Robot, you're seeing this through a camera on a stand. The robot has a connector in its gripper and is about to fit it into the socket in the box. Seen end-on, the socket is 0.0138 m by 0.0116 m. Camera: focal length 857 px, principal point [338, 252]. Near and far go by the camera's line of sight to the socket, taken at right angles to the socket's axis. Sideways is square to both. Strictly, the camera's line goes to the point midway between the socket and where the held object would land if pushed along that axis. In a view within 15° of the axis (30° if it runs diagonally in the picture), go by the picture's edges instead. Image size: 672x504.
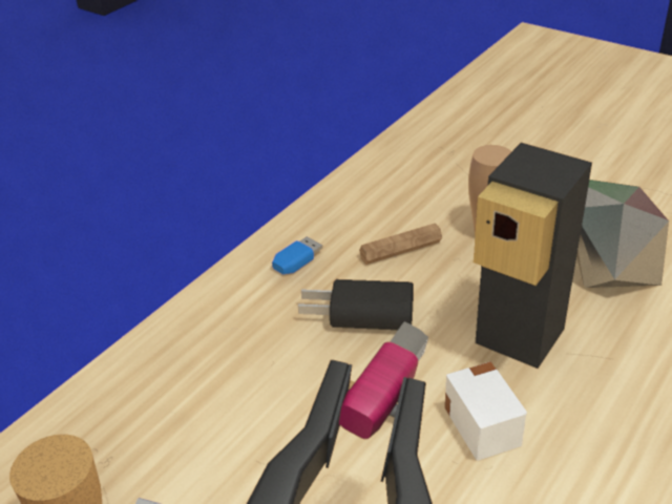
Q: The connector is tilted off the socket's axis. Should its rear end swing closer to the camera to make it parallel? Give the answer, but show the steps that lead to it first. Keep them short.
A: If it were straight, the connector would be seen about 51° from end-on
It's seen about 48° from end-on
Its rear end leans 51 - 48 = 3° closer to the camera, so its leading end points farther from the camera
Answer: no
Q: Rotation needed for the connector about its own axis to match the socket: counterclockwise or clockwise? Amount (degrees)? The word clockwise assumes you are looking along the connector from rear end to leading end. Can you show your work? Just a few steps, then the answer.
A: Across its leading end, its midline runs from [401, 332] to [426, 344]
Matched to the socket, that would run from [401, 334] to [427, 343]
So it's rolled about 10° clockwise
Answer: 10° counterclockwise
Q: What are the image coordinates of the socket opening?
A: [505, 227]
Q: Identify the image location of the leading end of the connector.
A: [414, 338]
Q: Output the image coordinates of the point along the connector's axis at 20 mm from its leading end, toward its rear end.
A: [391, 370]
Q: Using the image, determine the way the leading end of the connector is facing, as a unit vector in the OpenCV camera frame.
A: [0.49, -0.54, 0.69]
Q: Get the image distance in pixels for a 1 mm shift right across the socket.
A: 2.2
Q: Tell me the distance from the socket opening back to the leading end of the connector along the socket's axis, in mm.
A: 85.6
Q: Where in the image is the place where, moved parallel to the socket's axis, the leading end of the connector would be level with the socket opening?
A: [507, 228]
